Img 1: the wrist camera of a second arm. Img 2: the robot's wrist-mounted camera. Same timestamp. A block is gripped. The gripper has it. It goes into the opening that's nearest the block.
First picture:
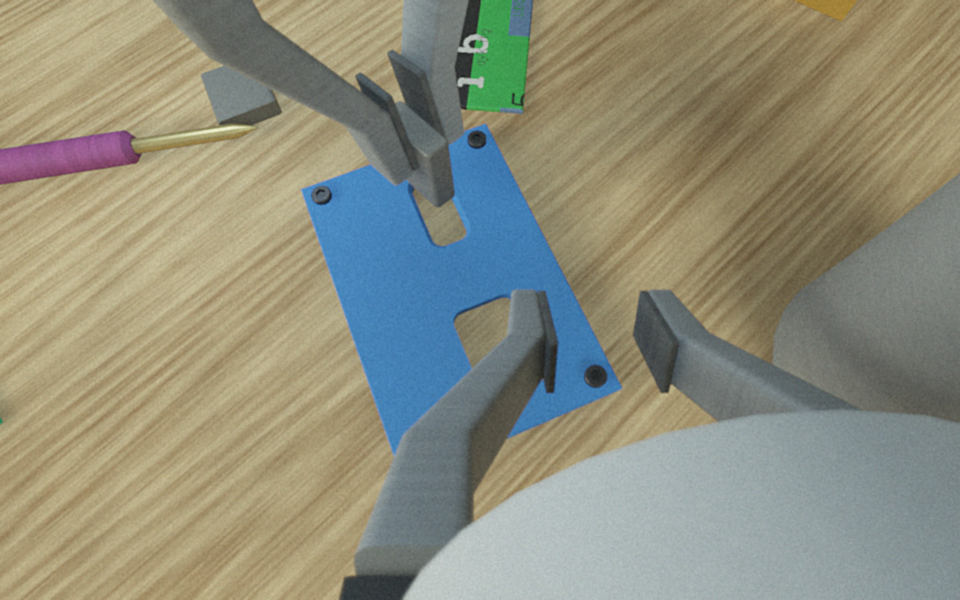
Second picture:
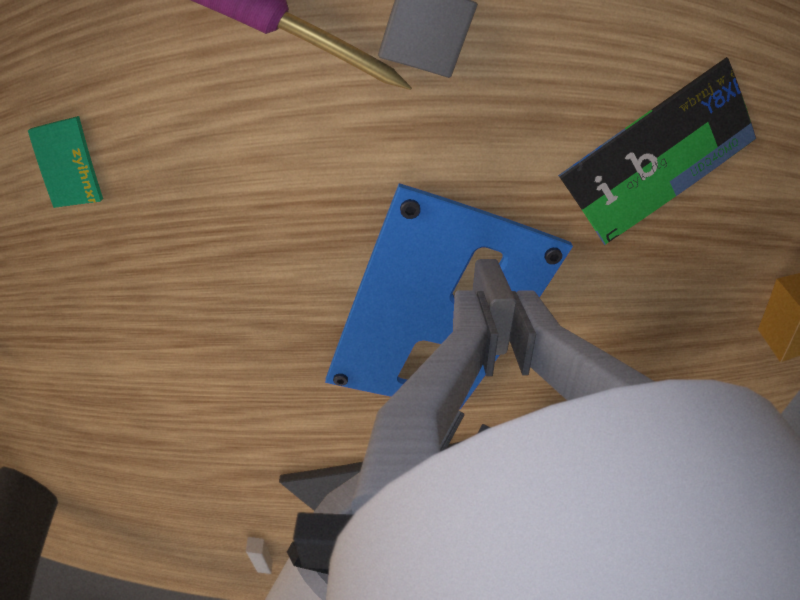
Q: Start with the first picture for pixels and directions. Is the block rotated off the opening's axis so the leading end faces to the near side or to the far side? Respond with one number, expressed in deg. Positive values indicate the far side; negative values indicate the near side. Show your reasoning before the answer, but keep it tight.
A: If it were straight, the block would be seen about 33° from end-on
It's seen about 38° from end-on
Its rear end leans 38 - 33 = 5° to the far side, so its leading end points to the near side
So: -5
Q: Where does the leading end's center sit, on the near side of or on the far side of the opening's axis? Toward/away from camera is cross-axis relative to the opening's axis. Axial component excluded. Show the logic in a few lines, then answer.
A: The first picture: leading end at (424, 181), opening at (438, 208)
The second picture: leading end at (483, 285), opening at (478, 279)
Let g be the gap along the axis, d the offset away from the first picture's camera, and s the offset to the right in the first picture
s ≈ -2.6 mm
In the first picture it looks 8.1 mm out along the axis: 0.51 g + 0.86 d + 0.01 s = 8.1
In the second picture it looks 2.5 mm out along the axis: 0.63 g - 0.51 d + 0.59 s = 2.5
Solving: g = 9.5 mm, d = 3.8 mm
So: Far side
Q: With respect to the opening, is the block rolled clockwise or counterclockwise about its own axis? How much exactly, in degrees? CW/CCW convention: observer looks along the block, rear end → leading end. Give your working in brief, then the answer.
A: Across its leading end, its midline runs from (416, 188) to (433, 175)
Matched to the opening, that would run from (414, 185) to (435, 178)
So it's rolled about 20° counterclockwise
So: Counterclockwise, 20°
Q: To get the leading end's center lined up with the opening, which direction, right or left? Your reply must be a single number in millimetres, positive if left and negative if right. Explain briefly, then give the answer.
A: Leading end at (424, 181), opening at (438, 208)
Gap along the axis ≈ 9.6 mm
Pushed straight in, it lands at (428, 199)
Its miss has a component of 8.6 px left
Scale that way ≈ 3.28 px/mm
Offset = 8.6 / 3.28 = 2.6 mm
So: -2.6
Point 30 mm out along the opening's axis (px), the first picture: (428, 148)
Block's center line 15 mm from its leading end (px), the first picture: (417, 146)
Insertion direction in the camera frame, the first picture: [0.02, 0.34, 0.94]
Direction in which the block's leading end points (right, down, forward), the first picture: [0.04, 0.42, 0.90]
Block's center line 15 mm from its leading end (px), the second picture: (494, 314)
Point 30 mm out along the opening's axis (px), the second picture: (493, 341)
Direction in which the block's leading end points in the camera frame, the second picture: [-0.06, -0.58, 0.82]
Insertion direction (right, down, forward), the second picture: [-0.02, -0.64, 0.77]
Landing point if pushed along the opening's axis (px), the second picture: (479, 268)
